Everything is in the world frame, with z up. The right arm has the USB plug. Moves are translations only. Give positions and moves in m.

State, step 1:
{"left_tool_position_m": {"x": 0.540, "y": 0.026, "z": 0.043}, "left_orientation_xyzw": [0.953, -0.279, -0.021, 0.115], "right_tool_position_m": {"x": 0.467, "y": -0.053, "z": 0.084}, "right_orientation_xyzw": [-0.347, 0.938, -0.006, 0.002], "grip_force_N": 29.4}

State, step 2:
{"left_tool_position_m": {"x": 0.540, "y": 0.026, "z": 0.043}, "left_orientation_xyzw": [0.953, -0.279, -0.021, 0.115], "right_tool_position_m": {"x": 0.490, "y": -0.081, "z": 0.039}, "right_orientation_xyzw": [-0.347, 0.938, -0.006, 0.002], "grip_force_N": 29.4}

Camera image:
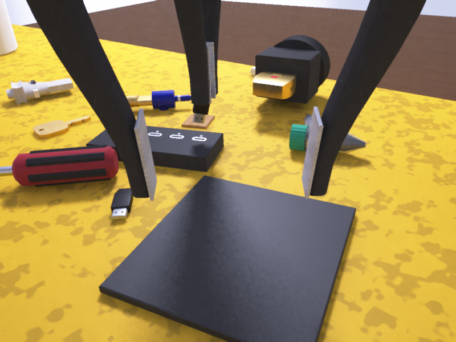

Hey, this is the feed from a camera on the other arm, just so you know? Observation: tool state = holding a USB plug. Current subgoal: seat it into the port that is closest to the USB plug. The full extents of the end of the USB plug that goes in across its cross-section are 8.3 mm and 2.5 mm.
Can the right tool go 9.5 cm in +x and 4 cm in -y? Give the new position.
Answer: {"x": 0.585, "y": -0.121, "z": 0.039}
